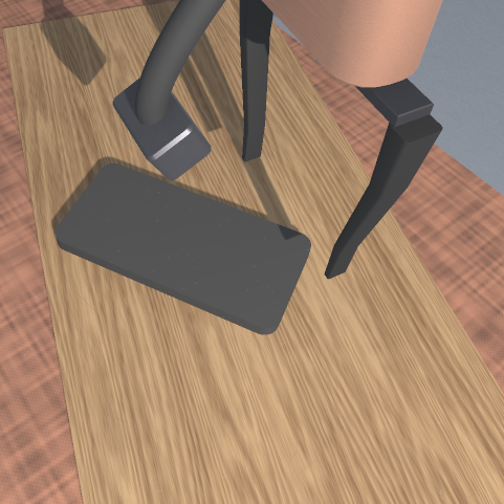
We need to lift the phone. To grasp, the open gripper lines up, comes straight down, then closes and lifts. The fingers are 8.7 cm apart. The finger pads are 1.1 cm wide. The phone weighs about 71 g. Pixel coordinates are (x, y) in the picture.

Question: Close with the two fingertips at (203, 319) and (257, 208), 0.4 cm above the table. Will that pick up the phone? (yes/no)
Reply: yes
